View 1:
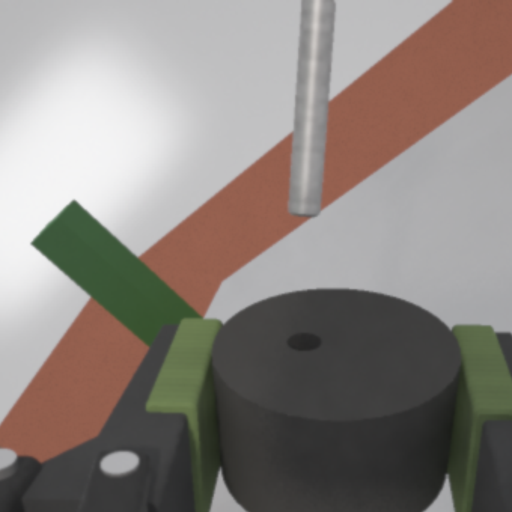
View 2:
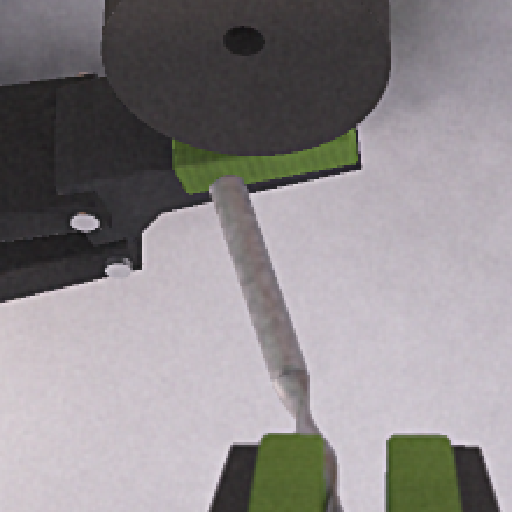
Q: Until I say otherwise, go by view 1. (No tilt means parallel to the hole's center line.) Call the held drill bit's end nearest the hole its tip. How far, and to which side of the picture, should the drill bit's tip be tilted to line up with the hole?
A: 4° to the right
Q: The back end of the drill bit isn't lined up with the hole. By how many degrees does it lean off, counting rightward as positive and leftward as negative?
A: +4°
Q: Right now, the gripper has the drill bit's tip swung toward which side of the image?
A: Left
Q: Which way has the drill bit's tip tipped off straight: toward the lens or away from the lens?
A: Toward the lens, by 16°.
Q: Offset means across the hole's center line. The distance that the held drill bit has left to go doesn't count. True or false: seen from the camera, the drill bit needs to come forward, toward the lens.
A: False
